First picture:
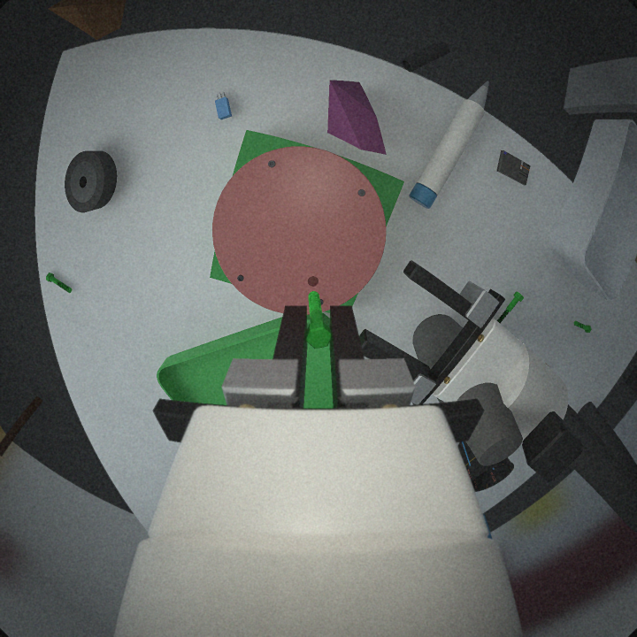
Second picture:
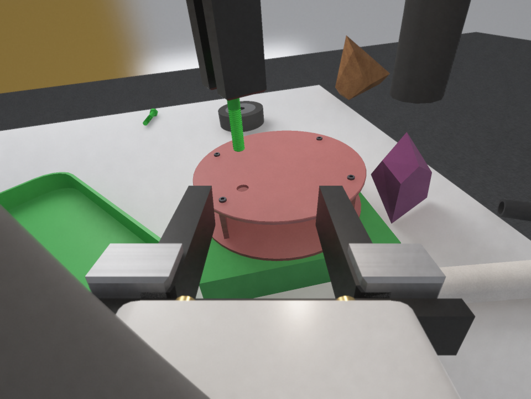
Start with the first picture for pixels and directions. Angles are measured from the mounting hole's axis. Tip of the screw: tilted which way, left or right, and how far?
3.8° to the left
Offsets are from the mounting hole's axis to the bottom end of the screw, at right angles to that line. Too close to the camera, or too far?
Too close.
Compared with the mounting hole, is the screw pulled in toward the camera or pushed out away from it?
Pulled in
